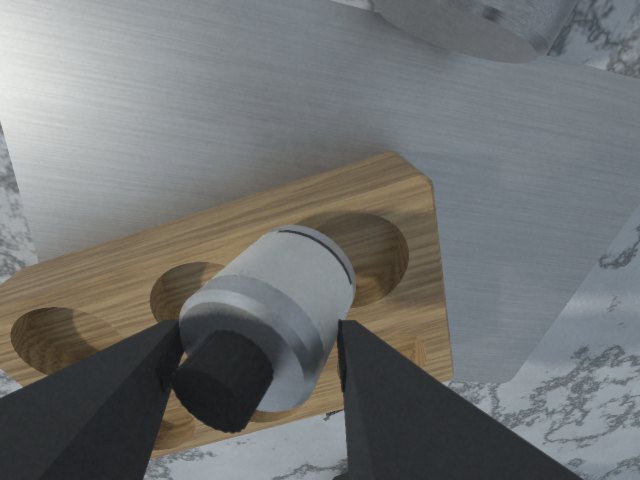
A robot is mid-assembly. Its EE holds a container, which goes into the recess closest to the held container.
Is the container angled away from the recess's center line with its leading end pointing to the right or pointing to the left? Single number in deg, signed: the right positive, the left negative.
25
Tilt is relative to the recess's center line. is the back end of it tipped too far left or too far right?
left
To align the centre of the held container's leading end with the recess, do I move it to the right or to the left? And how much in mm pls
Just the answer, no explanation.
Right, 19.1 mm
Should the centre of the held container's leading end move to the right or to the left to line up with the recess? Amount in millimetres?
Right, 19.1 mm
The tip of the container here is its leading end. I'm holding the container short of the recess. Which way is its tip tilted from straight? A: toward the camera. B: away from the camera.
B
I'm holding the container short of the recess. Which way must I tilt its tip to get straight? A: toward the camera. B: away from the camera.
A
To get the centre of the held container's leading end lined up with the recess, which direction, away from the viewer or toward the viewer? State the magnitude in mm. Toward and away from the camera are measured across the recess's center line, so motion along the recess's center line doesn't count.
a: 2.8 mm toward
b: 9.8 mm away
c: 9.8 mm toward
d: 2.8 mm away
b
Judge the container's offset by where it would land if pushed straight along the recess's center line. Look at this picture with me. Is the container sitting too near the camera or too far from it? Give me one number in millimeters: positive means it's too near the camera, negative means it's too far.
+9.8 mm
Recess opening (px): x=353, y=264
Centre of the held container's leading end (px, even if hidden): x=303, y=273
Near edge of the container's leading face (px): x=294, y=228
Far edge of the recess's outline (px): x=360, y=306
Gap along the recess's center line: 12.6 mm
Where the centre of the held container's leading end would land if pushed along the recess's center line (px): x=302, y=255
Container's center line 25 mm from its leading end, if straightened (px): x=308, y=323
